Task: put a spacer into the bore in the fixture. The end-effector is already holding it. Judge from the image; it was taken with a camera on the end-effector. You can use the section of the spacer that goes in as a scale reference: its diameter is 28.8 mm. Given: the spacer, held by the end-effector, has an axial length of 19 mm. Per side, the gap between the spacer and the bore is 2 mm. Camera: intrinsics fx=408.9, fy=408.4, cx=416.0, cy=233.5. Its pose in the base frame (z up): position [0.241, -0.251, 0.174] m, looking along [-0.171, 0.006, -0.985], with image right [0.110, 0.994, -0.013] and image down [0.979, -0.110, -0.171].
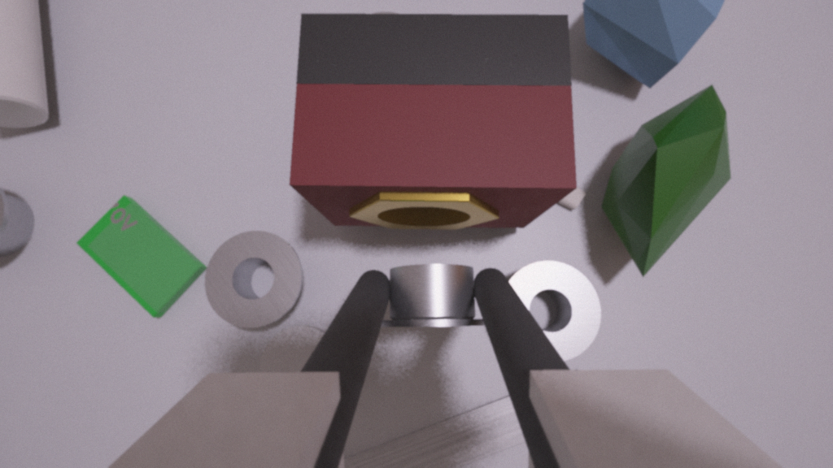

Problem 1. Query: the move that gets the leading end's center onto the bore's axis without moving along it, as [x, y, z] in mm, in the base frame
[-0.4, -2.9, -0.8]
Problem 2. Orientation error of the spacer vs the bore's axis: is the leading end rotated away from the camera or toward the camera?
away
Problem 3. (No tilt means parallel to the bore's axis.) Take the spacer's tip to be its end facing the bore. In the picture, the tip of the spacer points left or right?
left
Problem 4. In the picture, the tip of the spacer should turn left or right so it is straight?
right
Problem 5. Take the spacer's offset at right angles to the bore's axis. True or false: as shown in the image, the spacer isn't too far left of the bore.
True
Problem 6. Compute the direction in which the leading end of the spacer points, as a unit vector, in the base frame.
[-0.99, 0.10, -0.03]
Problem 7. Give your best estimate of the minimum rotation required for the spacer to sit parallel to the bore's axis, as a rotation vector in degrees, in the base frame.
[0, 2, -2]
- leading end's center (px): (431,269)
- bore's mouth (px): (423,217)
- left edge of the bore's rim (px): (377,217)
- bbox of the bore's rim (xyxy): [377, 206, 470, 226]
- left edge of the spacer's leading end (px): (389,270)
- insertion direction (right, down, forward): [0.02, -0.99, 0.17]
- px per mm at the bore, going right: 2.8
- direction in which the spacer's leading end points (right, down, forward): [-0.01, -0.98, 0.20]
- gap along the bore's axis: 18.5 mm
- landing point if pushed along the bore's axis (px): (432,217)
